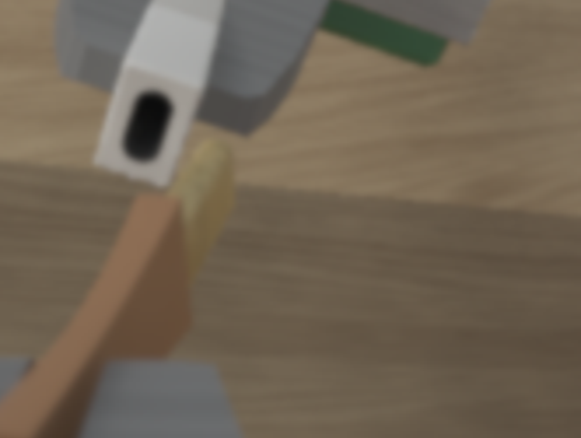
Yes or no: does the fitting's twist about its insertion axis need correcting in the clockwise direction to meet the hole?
Yes
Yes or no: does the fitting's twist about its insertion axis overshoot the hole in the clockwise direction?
No
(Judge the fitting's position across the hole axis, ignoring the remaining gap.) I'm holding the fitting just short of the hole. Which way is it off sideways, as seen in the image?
Right.
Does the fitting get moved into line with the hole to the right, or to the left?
left
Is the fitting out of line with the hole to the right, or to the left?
right
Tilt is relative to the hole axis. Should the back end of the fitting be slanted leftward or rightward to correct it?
It should be slanted rightward.
